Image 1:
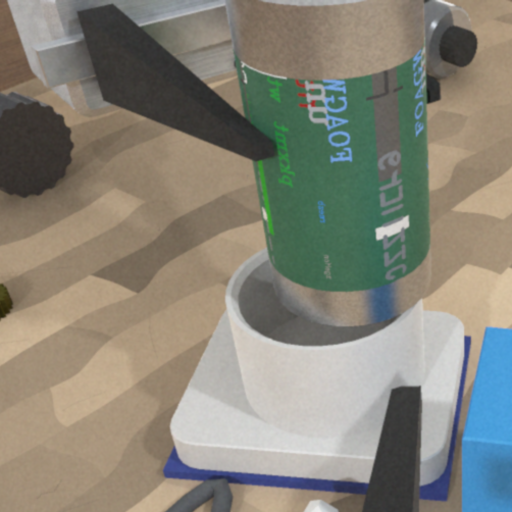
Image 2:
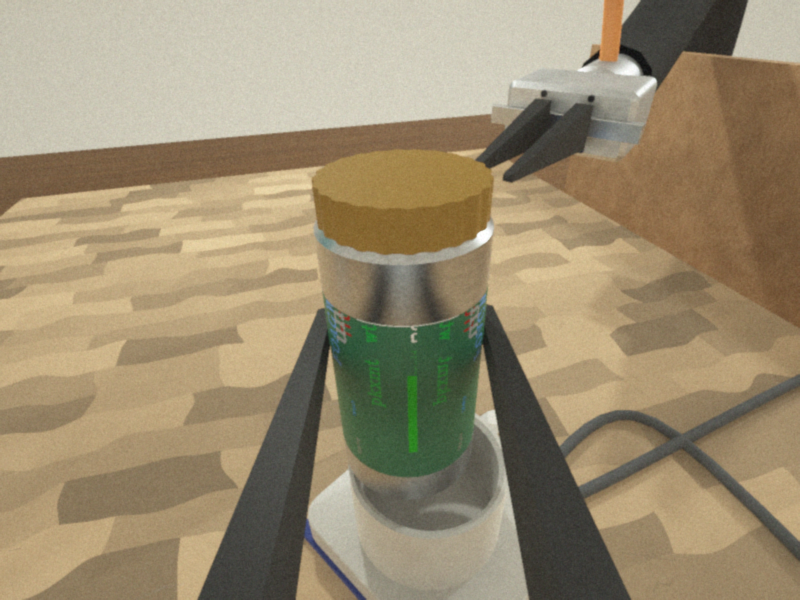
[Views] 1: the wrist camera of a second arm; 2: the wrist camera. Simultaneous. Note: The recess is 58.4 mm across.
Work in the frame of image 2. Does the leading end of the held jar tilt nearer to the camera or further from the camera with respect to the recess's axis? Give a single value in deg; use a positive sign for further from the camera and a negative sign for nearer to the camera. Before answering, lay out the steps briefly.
If it were straight, the held jar would be seen about 38° from end-on
It's seen about 38° from end-on
Its upper end leans 38 - 38 = 0°
Answer: 0

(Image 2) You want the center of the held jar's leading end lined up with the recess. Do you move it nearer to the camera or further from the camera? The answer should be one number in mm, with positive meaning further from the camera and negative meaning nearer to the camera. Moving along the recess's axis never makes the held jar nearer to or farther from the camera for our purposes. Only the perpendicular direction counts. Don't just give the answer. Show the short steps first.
Image 2: leading end at (408, 443), recess at (428, 458)
Image 1: leading end at (353, 281), recess at (324, 286)
Let g be the gap along the axis, d the offset away from image 2's camera, and s the offset to the right in image 2
s ≈ -8.3 mm
In image 2 it looks 5.4 mm out along the axis: 0.59 g + 0.81 d + 0.03 s = 5.4
In image 1 it looks 0.6 mm out along the axis: 0.81 g - 0.54 d - 0.25 s = 0.6
Solving: g = 1.9 mm, d = 5.6 mm
Answer: -5.6
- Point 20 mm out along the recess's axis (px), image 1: (318, 237)
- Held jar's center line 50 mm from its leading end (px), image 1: (340, 147)
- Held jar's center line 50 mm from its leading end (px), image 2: (406, 354)
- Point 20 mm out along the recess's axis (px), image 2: (428, 426)
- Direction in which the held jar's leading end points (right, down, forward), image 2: [0.02, 0.83, 0.56]
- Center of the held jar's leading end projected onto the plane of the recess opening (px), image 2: (408, 446)
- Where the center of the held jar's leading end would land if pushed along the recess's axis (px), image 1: (353, 286)
